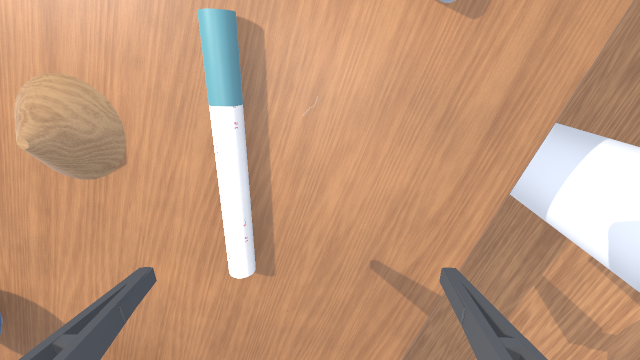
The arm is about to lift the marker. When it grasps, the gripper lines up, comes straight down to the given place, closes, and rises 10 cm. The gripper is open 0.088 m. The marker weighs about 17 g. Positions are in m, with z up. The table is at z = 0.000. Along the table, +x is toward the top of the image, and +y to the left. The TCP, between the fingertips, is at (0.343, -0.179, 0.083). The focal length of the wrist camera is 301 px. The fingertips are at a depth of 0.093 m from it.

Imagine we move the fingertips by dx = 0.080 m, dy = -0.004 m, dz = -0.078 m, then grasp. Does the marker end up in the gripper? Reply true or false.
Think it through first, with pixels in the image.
Open fingertips: (219, 13) and (416, 9)
Their height above the table: 0.005 m
Way in: a finger hits the marker at (211, 17).
Answer: false

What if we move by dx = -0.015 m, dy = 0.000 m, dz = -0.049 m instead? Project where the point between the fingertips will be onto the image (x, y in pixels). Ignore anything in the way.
(306, 230)

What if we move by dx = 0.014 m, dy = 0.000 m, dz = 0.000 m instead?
(294, 235)

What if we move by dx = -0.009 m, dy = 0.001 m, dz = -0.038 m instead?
(303, 232)

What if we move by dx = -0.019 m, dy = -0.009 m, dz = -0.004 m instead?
(325, 310)
